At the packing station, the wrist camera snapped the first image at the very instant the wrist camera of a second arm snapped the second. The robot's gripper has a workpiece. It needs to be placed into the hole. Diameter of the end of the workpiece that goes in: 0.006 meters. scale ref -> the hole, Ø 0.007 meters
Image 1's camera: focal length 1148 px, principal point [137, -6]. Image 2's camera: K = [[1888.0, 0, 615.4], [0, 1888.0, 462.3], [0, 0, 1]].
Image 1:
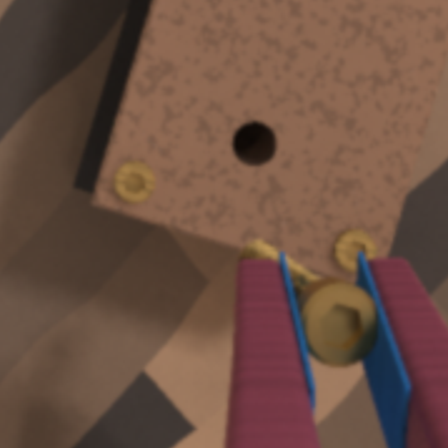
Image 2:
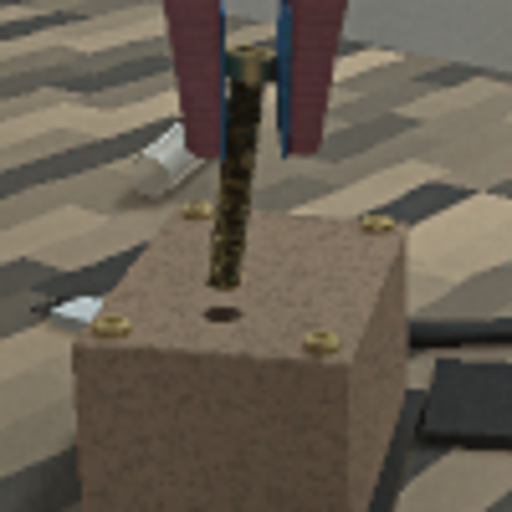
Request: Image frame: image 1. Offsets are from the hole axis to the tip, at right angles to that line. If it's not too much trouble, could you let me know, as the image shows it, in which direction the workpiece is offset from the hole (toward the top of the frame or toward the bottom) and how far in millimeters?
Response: Toward the bottom of the frame, 15.6 mm
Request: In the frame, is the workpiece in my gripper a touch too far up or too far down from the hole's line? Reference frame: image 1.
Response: down
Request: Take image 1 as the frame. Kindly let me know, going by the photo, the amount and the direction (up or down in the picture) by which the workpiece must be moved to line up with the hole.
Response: Up, 15.6 mm
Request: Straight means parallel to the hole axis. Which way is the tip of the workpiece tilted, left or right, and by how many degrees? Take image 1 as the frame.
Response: Left, 7.9 degrees
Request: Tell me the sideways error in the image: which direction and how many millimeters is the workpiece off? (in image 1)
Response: Left, 0.7 mm
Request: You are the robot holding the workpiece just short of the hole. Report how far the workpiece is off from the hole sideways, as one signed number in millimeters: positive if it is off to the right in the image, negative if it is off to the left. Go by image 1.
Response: -0.7 mm
